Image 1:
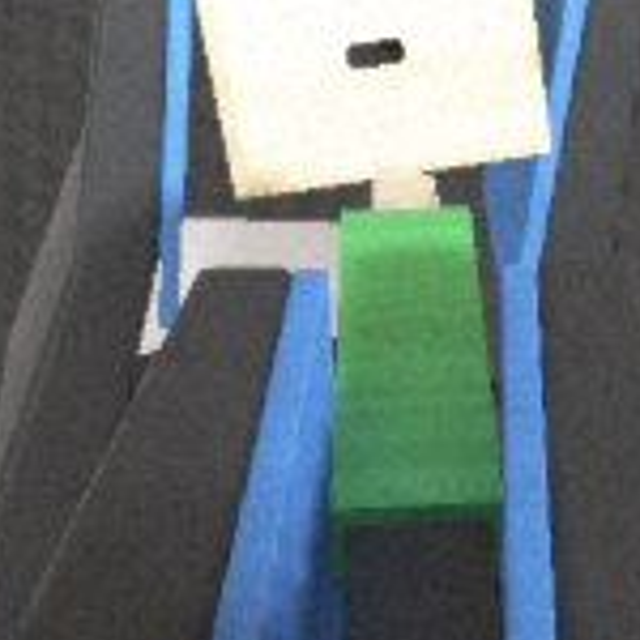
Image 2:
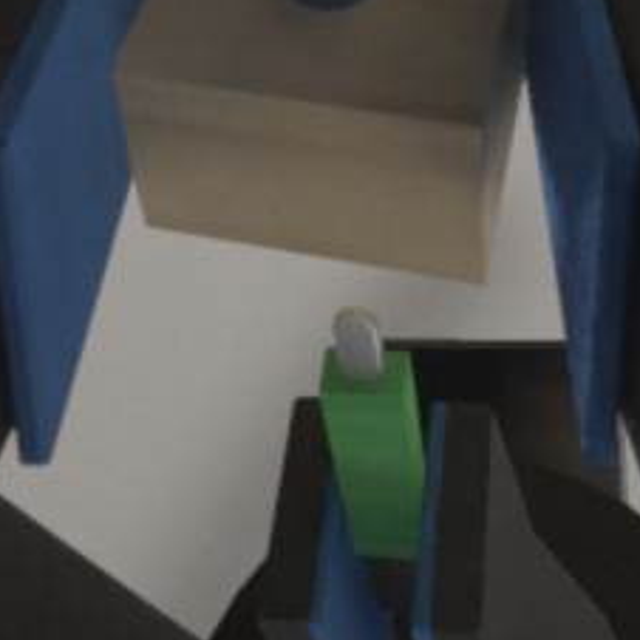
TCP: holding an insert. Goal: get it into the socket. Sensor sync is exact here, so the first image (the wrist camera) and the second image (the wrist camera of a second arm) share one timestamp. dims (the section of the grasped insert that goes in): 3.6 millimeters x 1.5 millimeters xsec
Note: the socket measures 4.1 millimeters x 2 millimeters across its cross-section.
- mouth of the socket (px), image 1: (375, 53)
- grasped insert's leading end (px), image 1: (404, 179)
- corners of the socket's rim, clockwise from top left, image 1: (343, 44), (402, 35), (407, 63), (347, 72)
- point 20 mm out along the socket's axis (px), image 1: (384, 175)
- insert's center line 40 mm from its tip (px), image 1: (420, 558)
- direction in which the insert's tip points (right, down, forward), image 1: [-0.09, -0.36, 0.93]
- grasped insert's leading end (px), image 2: (353, 312)
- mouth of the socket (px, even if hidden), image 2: (350, 144)
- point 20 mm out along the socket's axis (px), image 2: (368, 311)
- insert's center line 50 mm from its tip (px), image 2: (403, 584)
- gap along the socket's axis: 1.95 cm
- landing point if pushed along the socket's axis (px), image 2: (333, 149)
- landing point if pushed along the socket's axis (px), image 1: (392, 59)
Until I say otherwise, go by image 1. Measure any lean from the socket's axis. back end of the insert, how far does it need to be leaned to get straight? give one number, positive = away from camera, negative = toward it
+2°
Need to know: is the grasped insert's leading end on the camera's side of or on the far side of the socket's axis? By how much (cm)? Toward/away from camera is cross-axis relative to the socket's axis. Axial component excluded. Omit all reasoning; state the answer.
far side, 0.05 cm
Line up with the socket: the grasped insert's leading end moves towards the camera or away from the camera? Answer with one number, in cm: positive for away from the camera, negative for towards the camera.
-0.05
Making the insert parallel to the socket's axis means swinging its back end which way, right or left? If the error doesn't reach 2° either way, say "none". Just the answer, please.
none
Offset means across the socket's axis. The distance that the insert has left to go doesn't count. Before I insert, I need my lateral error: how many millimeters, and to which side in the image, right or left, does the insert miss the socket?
1.1 mm, right
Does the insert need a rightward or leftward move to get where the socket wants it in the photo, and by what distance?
Leftward, 1.1 mm
